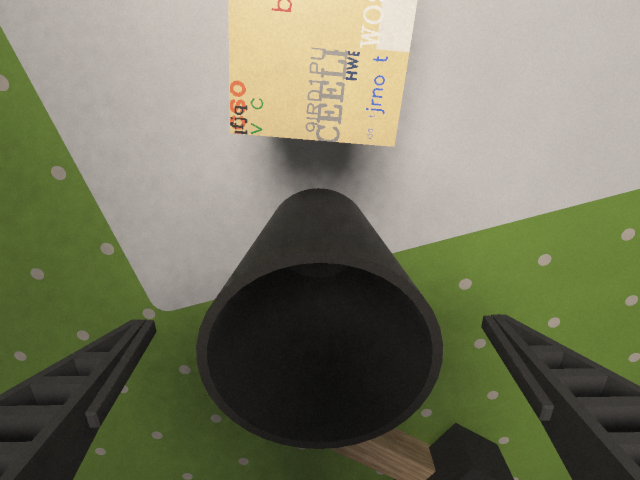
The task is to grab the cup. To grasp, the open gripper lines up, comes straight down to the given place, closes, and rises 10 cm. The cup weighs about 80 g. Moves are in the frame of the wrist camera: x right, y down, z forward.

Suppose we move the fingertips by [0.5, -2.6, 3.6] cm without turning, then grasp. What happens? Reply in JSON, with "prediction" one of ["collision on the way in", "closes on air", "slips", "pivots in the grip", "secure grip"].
{"prediction": "slips"}
